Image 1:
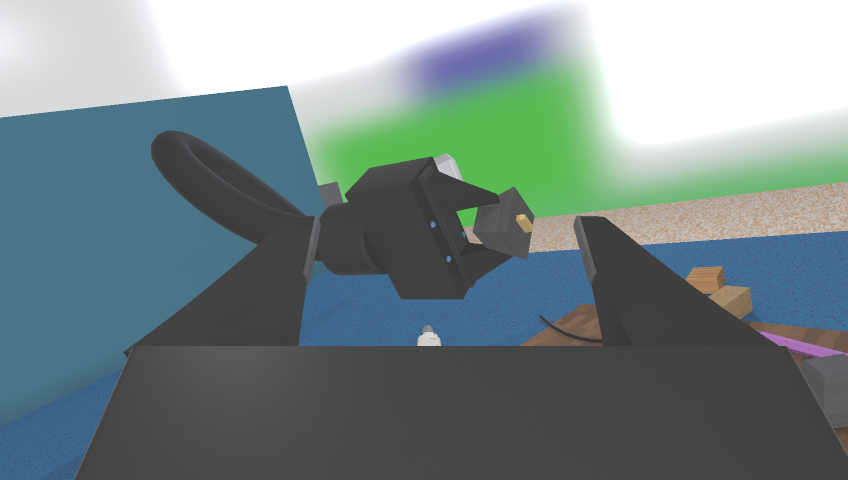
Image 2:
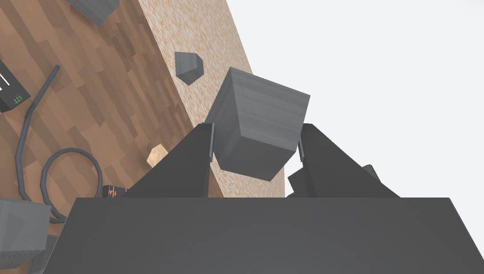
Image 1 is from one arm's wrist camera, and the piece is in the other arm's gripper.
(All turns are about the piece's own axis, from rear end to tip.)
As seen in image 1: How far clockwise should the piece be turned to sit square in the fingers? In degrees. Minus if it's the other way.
+23
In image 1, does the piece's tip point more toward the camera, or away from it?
toward
